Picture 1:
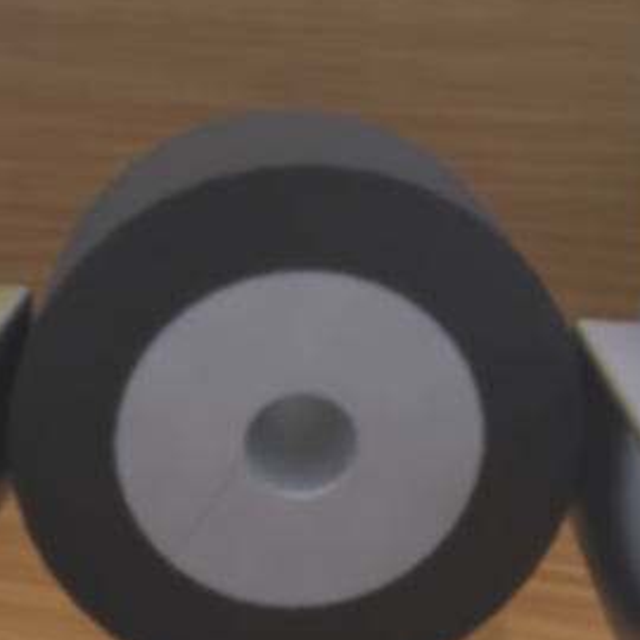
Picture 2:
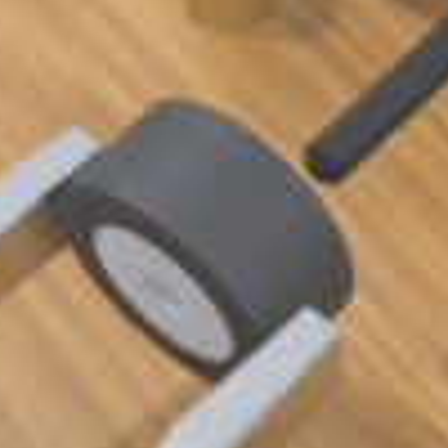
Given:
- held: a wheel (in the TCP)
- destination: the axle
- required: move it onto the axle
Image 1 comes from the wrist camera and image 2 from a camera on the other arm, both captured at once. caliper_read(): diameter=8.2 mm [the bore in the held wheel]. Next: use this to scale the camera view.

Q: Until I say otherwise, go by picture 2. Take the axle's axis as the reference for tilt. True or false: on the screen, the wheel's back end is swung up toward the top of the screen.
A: False
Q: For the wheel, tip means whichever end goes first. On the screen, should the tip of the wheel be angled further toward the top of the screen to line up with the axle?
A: No
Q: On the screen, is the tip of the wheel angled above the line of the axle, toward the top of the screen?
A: Yes
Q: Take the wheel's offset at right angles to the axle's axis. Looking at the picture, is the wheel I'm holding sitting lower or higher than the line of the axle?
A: higher
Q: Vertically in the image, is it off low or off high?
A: High
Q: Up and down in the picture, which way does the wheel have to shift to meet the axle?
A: Down
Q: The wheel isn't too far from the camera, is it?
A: Yes, it is.
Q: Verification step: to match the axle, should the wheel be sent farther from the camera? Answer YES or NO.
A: NO
